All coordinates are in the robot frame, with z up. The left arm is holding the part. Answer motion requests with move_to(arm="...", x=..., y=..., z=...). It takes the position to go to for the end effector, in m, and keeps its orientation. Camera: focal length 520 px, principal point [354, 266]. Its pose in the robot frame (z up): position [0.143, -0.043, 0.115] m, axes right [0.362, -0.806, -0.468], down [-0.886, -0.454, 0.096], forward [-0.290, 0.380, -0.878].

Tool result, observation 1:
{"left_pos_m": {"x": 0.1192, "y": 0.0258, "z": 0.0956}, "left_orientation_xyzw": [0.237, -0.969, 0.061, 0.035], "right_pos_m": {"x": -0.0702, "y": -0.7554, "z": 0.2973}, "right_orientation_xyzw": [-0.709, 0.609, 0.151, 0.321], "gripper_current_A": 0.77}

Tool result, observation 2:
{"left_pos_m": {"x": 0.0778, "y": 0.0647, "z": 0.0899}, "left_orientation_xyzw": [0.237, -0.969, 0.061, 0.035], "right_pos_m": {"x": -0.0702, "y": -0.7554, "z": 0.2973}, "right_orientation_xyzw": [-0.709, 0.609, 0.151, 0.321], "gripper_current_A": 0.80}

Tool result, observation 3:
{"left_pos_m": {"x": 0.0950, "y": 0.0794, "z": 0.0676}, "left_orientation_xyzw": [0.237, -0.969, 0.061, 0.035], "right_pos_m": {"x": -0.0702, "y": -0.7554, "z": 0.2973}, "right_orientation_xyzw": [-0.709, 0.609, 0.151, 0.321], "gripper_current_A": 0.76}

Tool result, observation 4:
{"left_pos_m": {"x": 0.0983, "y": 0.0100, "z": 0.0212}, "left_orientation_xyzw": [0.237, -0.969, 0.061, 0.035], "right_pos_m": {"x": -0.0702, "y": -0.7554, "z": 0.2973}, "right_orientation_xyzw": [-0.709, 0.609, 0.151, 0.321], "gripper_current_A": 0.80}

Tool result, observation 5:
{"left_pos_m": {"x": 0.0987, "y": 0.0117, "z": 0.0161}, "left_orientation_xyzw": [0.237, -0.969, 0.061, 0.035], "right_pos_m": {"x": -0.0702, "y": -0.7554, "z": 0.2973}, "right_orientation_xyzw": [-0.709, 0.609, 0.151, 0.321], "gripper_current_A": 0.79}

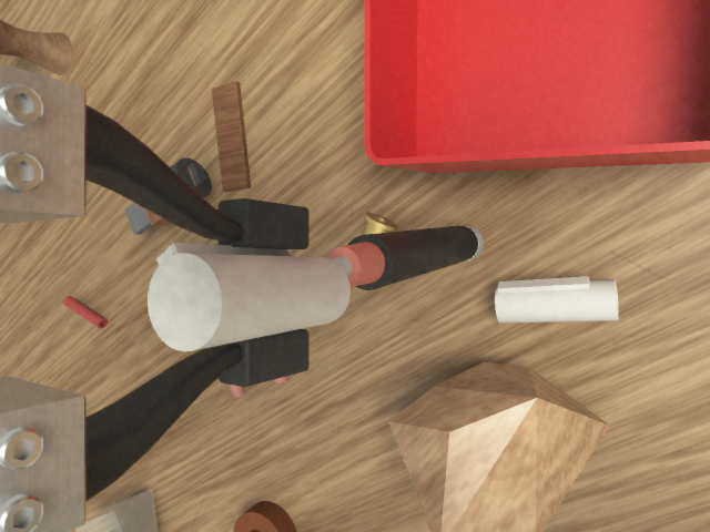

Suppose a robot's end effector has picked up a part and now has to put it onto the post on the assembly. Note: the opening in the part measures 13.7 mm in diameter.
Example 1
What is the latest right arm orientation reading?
[-0.709, 0.609, 0.151, 0.321]
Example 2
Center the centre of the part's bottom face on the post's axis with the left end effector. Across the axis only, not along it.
move_to(arm="left", x=0.1026, y=0.0141, z=0.0161)
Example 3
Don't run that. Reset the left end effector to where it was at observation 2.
move_to(arm="left", x=0.0778, y=0.0647, z=0.0899)
